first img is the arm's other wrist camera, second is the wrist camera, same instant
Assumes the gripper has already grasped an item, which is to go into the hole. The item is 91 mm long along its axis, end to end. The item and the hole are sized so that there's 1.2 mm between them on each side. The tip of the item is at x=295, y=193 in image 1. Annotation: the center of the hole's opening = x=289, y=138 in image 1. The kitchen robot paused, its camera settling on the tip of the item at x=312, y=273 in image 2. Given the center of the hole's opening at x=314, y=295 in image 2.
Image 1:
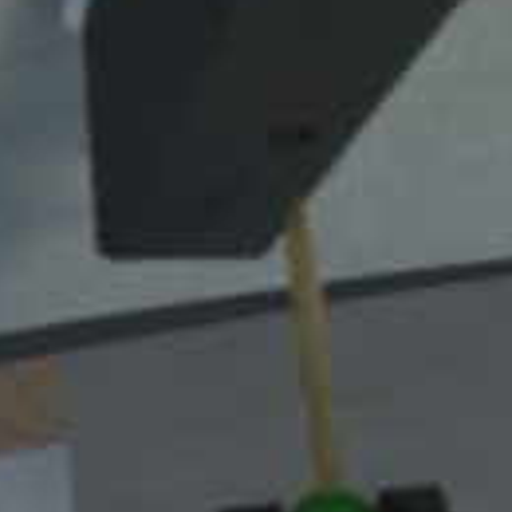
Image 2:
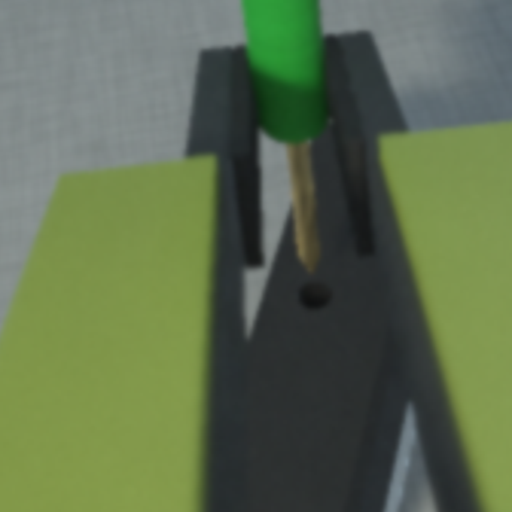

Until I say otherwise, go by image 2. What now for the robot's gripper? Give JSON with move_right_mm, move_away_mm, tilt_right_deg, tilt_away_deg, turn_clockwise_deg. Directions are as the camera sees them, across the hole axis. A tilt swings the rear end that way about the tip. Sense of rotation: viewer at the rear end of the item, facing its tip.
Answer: {"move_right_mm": 0.0, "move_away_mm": 0.8, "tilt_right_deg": 0, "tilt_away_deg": 1, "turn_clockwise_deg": 0}
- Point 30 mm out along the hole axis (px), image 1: x=318, y=402
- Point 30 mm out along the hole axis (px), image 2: x=300, y=172
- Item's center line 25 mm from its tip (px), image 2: x=299, y=168
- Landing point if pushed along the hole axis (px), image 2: x=315, y=299
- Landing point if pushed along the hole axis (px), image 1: x=288, y=135
